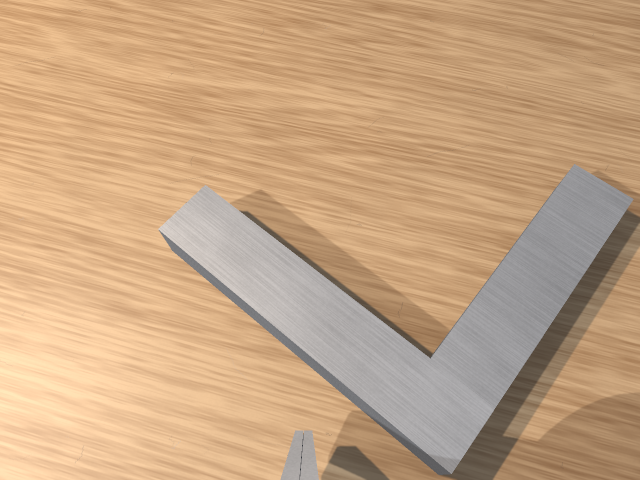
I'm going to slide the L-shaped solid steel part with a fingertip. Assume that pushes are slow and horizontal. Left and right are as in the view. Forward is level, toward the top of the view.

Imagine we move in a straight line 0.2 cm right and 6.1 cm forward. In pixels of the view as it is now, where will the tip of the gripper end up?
[311, 283]

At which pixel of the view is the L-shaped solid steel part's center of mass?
[408, 303]

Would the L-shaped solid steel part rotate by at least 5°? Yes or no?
Yes
